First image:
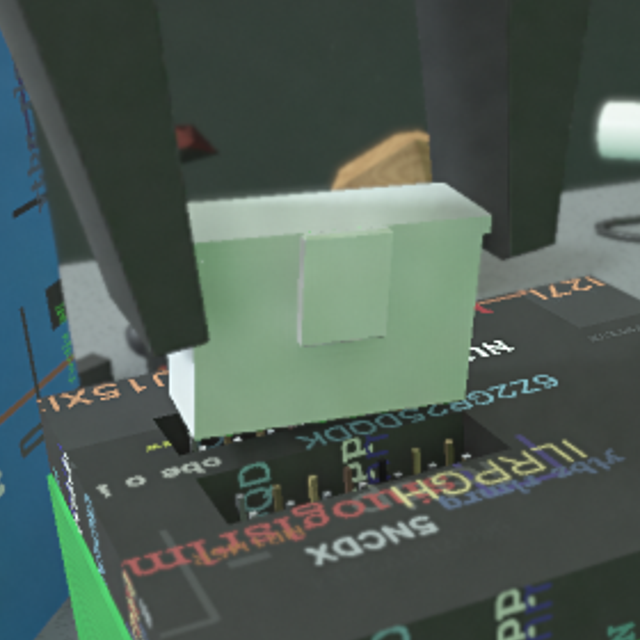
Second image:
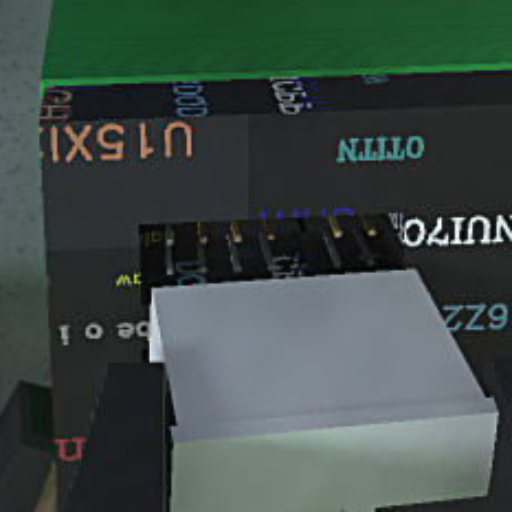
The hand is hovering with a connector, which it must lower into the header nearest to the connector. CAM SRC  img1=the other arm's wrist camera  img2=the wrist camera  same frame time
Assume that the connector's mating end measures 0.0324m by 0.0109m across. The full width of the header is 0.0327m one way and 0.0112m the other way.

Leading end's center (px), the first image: (318, 398)
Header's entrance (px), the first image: (296, 405)
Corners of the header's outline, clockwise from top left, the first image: (152, 418), (398, 360), (438, 391), (179, 456)
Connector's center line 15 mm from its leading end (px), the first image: (323, 278)
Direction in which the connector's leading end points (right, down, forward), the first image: [-0.05, 0.87, 0.49]
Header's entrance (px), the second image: (272, 259)
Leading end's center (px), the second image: (282, 313)
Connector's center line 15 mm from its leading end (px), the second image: (315, 409)
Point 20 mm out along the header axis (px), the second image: (302, 367)
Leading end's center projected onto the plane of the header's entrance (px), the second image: (278, 299)
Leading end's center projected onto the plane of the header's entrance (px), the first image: (319, 421)
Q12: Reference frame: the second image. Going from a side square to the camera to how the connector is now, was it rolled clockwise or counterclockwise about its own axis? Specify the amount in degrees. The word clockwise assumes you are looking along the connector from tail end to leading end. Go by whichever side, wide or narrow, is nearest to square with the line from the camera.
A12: 19.4° clockwise
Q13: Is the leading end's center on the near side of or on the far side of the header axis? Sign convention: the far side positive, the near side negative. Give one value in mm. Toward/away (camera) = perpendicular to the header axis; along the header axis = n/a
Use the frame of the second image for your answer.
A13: +6
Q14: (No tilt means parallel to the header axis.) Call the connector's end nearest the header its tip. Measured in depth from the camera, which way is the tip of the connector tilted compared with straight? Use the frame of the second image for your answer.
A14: Toward the camera
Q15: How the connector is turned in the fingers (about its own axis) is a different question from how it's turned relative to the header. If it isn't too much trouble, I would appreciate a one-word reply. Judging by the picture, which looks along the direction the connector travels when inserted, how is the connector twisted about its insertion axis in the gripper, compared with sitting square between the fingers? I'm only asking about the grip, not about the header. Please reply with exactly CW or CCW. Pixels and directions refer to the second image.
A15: CW
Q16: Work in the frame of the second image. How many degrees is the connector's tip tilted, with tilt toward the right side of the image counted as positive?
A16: -3.2°
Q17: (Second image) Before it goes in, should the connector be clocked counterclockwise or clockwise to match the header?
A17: counterclockwise
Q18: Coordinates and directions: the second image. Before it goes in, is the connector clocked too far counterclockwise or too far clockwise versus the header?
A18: clockwise
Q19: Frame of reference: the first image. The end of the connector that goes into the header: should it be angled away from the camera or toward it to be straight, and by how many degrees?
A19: Toward the camera, 3.9°
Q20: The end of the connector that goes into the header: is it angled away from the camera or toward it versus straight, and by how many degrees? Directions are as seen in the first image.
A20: Away from the camera, 3.9°
